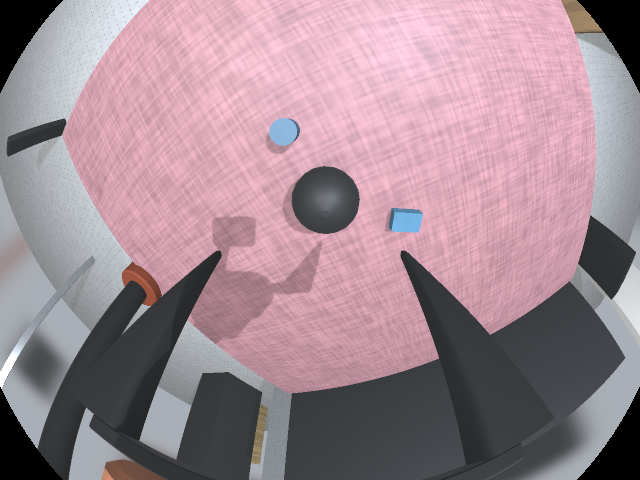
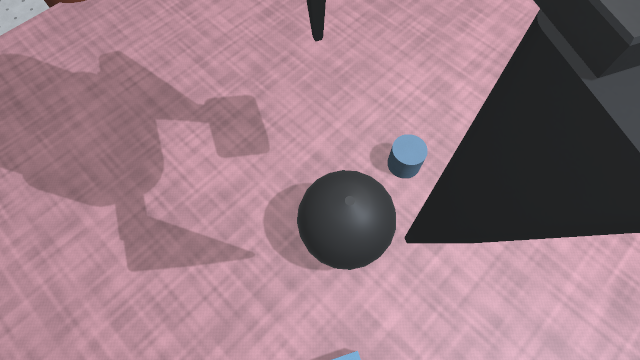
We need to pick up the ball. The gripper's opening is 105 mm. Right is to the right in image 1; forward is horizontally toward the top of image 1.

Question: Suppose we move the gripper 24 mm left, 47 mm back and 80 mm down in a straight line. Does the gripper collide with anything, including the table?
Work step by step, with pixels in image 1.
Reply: Path of the gripper's tip: [308, 254] to [290, 246]
Height above the table: 124 mm to 44 mm
Nothing is in the way.
Answer: No.
